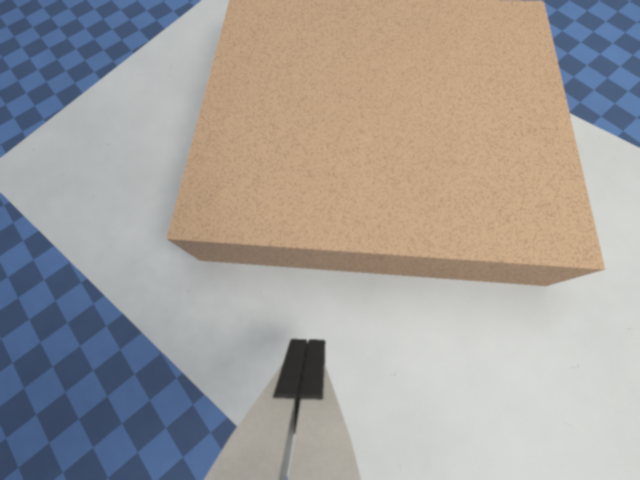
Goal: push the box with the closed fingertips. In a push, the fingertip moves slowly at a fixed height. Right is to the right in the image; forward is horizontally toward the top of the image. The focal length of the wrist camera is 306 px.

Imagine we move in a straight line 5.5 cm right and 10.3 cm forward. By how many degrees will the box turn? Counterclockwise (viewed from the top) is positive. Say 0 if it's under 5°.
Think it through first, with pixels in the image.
The push goes from [307, 353] to [408, 157].
In the image, it goes mostly up.
The center of mass is at [375, 128]. Projected to the push's height, it's at [378, 111].
The push's line passes right of the center of mass.
Pushing up, right of the center of mass, turns it counterclockwise.
Answer: 11

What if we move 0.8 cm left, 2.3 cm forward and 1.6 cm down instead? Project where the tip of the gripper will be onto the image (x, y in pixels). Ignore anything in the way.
[295, 306]

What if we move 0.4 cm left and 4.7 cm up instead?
[283, 355]

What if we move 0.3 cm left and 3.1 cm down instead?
[306, 352]

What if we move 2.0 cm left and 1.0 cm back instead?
[261, 377]
